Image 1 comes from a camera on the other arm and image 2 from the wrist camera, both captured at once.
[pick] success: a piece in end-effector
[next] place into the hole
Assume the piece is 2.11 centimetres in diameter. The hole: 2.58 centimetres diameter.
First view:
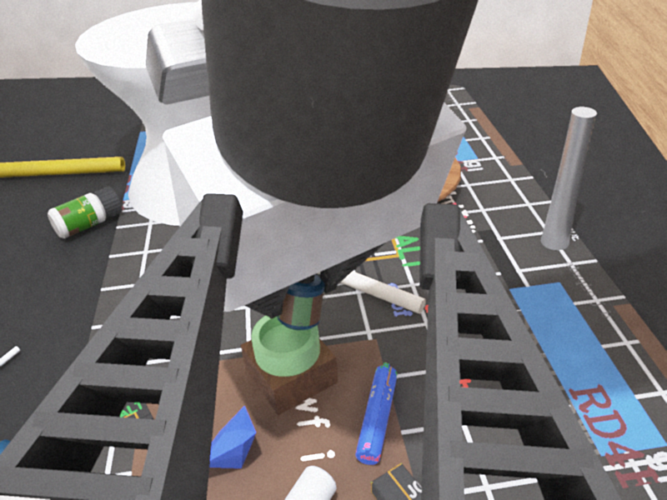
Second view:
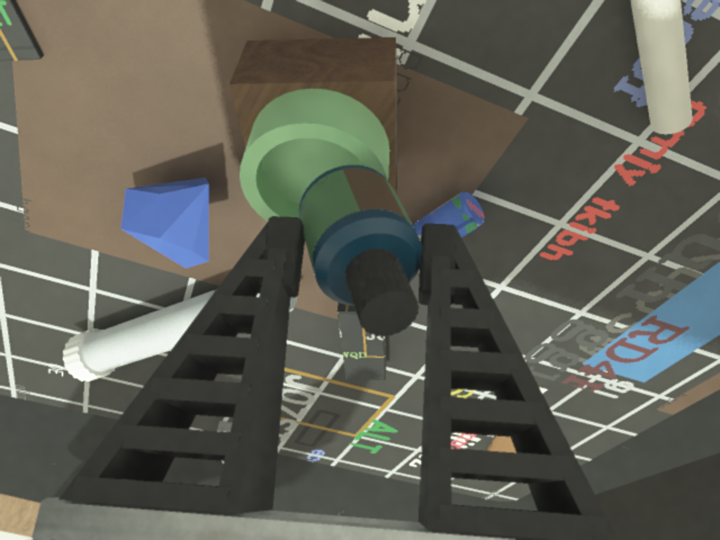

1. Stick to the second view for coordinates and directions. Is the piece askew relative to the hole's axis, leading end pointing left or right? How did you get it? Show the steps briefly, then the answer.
Leading end at (345, 203)
30 mm back along its center line: (381, 293)
If it were straight, that would be at (332, 314)
The difference has a component of 43.7 px right
At about 5.53 px/mm, that's 43.7 / 5.53 = 7.9 mm
Its back end leans asin(7.9 / 30) = 15° that way, so its leading end points left
Answer: left
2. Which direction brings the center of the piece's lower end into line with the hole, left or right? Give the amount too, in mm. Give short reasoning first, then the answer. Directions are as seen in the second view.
Leading end at (345, 203), hole at (313, 186)
Gap along the axis ≈ 4.5 mm
Pushed straight in, it lands at (347, 190)
Its miss has a component of 33.4 px right
Scale that way ≈ 4.51 px/mm
Offset = 33.4 / 4.51 = 7.4 mm
Answer: left, 7.4 mm
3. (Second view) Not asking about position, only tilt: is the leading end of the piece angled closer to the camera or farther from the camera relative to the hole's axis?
farther
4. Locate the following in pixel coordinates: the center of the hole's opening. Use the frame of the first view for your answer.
(284, 333)
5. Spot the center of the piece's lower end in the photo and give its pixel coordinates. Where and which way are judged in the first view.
(298, 321)
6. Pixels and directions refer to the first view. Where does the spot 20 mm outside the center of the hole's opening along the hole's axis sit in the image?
(280, 303)
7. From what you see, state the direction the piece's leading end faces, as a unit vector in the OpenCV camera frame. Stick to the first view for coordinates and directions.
[-0.13, 0.92, 0.38]
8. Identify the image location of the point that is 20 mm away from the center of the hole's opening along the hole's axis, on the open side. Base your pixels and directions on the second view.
(302, 252)
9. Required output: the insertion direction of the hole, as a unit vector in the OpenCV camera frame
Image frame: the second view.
[0.06, -0.75, 0.66]
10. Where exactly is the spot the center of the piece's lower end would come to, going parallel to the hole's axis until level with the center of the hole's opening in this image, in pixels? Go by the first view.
(298, 327)
